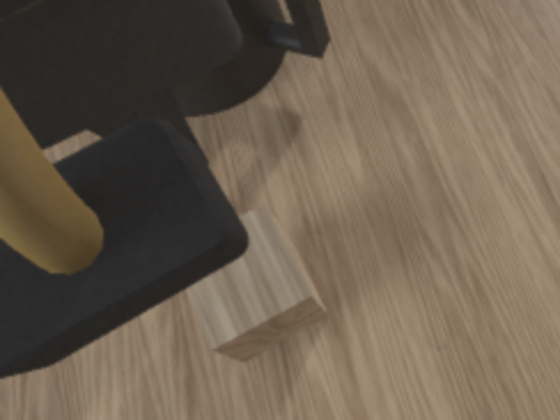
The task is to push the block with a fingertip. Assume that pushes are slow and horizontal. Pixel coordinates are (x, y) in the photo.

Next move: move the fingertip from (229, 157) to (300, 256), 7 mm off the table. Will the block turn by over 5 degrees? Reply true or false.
true
